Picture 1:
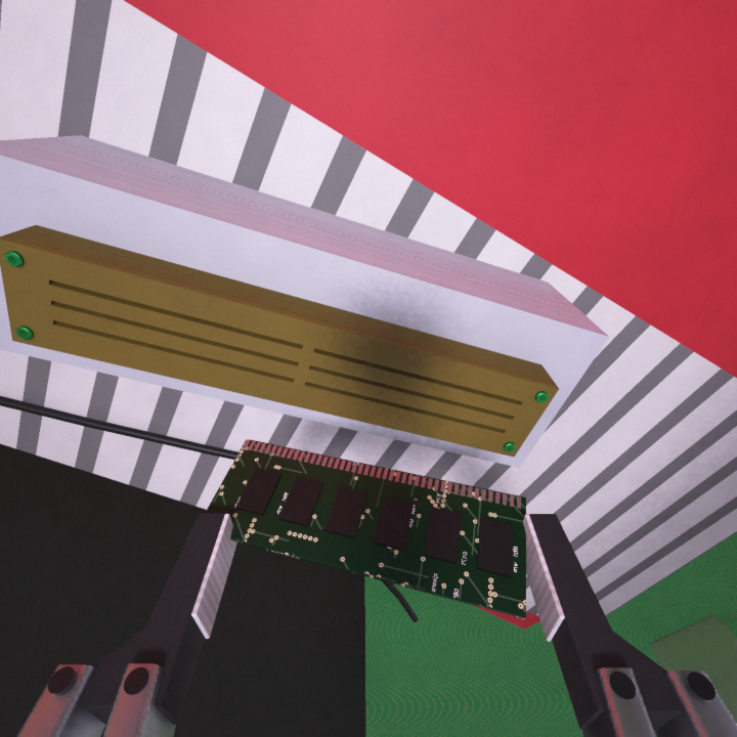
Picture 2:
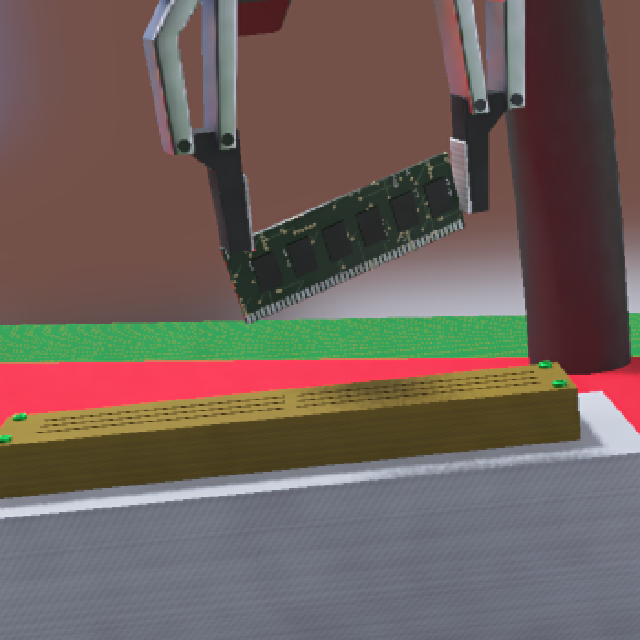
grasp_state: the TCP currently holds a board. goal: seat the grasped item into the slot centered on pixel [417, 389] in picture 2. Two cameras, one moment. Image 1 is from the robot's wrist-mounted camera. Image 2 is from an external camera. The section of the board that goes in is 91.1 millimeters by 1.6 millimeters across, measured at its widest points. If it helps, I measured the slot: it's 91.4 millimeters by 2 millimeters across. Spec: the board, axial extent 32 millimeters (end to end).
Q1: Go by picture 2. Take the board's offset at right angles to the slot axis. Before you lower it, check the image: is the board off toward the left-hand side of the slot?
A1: Yes

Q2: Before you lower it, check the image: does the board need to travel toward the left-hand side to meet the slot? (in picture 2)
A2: No

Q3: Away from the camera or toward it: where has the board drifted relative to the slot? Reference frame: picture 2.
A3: Toward it

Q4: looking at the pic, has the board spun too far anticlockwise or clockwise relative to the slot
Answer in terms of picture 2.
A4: anticlockwise

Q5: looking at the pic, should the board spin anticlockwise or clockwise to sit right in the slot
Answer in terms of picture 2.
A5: clockwise

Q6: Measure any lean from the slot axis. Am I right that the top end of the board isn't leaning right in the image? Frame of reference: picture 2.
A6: Yes

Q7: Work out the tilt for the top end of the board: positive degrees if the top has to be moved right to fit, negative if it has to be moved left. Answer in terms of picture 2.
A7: +10°

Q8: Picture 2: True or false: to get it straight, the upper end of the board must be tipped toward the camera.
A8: False

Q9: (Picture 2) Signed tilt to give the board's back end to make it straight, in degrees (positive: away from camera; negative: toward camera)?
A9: +19°
